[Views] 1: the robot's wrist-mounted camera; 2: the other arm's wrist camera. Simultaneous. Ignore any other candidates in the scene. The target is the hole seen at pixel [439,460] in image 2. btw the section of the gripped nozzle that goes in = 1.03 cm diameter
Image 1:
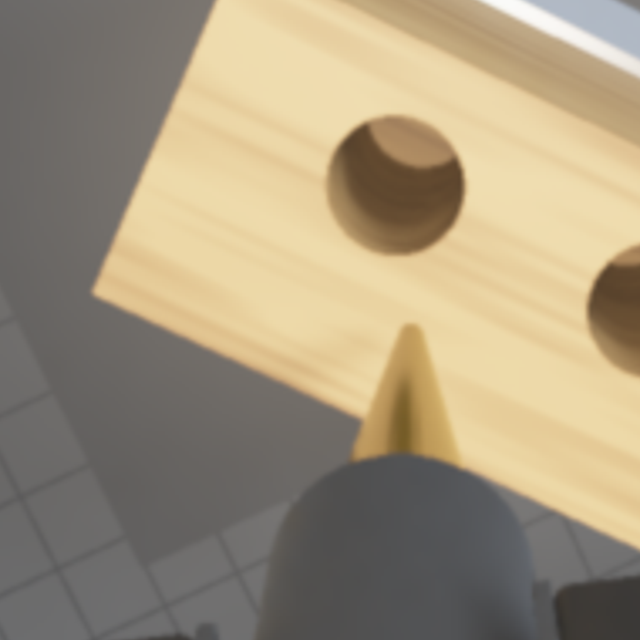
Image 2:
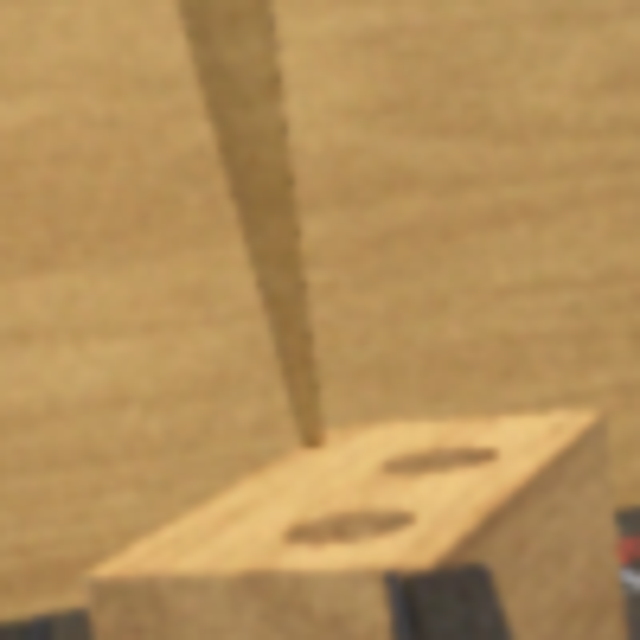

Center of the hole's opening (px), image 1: (395, 186)
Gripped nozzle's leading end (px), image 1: (411, 335)
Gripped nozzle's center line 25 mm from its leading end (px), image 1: (407, 427)
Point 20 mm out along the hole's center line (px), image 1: (381, 225)
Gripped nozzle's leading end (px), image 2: (314, 444)
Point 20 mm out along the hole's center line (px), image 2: (411, 234)
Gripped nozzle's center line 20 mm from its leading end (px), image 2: (268, 218)
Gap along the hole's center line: 3.3 mm
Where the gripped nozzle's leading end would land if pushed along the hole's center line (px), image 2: (319, 481)
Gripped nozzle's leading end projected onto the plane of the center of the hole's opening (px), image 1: (413, 327)

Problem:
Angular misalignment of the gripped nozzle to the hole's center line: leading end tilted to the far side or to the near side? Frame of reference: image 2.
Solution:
Far side

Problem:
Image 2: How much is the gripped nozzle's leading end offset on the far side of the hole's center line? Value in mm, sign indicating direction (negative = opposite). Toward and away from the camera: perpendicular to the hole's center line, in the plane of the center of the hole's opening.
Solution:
-1.9

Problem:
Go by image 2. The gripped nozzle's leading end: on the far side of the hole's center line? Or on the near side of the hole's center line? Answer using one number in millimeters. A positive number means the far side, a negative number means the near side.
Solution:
-1.9

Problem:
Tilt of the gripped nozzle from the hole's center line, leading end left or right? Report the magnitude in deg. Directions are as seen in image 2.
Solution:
Right, 3°

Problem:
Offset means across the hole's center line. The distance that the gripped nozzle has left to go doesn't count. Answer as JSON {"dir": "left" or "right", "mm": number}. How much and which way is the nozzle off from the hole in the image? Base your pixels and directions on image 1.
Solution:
{"dir": "right", "mm": 1.2}

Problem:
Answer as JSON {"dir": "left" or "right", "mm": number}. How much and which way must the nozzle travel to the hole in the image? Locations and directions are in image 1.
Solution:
{"dir": "left", "mm": 1.2}

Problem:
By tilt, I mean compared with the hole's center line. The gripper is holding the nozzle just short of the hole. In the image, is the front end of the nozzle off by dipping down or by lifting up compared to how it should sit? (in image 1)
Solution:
up

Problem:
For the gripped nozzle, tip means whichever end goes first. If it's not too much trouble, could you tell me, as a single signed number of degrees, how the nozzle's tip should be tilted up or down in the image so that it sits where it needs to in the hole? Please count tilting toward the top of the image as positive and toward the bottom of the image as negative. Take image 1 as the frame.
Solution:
-3°
